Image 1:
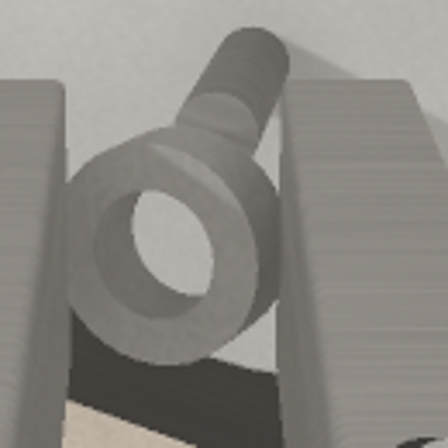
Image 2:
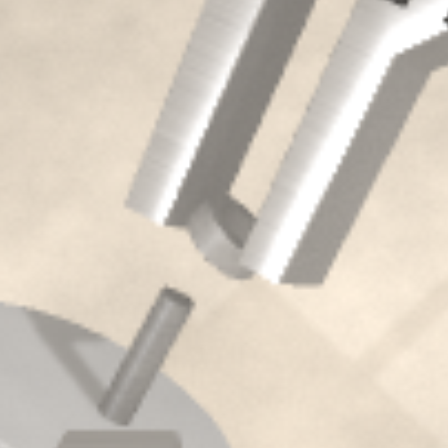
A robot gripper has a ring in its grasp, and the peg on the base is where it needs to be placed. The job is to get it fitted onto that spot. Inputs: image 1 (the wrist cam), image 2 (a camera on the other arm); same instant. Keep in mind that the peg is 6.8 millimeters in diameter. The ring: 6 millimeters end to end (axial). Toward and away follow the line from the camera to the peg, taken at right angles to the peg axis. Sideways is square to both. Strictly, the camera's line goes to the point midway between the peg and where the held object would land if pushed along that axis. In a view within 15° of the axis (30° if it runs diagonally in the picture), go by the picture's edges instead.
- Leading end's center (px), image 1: (189, 233)
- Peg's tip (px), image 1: (215, 134)
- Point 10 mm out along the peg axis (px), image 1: (198, 168)
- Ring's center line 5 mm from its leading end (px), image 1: (159, 251)
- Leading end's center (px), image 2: (218, 247)
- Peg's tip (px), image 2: (178, 297)
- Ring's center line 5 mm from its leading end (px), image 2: (236, 229)
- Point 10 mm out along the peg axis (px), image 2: (203, 251)
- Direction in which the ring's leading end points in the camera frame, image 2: [-0.70, 0.58, 0.42]
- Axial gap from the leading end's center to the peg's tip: 10.8 mm
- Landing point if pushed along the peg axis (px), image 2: (191, 295)
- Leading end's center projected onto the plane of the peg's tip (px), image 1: (209, 193)
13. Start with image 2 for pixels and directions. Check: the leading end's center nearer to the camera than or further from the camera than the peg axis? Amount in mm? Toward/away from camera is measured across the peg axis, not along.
Further, 4.3 mm
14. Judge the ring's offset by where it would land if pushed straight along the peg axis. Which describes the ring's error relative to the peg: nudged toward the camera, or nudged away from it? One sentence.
It's nudged away from the camera.
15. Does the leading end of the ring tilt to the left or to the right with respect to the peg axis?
Left
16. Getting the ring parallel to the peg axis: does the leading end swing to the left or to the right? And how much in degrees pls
Right, 16°
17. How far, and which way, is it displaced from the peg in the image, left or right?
2.0 mm right
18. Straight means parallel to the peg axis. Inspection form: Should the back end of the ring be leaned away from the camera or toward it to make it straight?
The back end should be leaned 7° away from the camera.
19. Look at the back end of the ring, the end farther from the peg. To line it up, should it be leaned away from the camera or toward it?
Away
